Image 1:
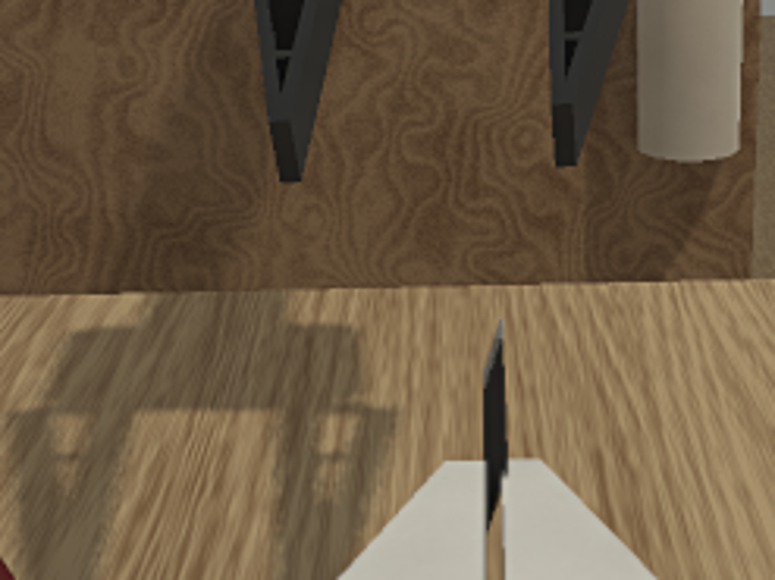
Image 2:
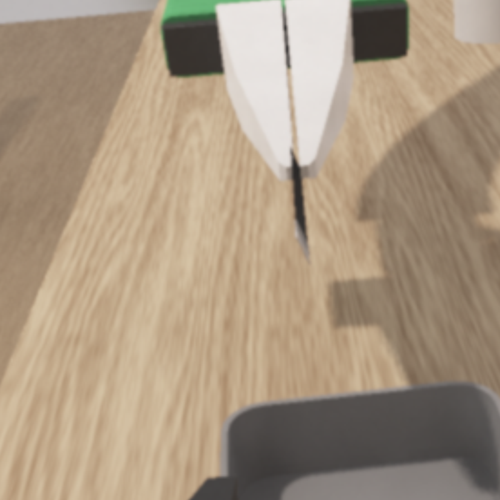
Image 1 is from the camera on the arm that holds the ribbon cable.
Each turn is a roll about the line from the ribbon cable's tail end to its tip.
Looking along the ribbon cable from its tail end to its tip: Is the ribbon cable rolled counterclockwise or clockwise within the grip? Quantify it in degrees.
19° clockwise
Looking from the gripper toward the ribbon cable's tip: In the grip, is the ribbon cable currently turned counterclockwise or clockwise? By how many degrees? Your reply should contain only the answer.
19° clockwise
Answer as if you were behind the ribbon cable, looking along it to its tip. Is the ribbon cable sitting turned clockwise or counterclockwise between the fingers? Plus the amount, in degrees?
19° clockwise
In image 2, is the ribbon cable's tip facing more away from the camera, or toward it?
Toward
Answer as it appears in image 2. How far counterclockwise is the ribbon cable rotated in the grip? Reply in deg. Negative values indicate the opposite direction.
19
